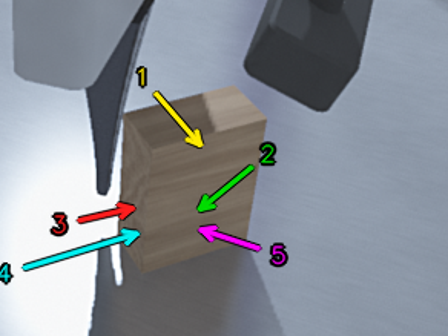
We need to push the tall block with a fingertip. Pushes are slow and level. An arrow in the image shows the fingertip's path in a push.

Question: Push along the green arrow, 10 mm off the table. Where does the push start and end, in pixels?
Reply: From [251, 167] to [200, 209]

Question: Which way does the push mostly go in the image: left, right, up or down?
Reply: left

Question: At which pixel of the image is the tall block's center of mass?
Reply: [187, 179]

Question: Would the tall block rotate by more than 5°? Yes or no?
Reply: No
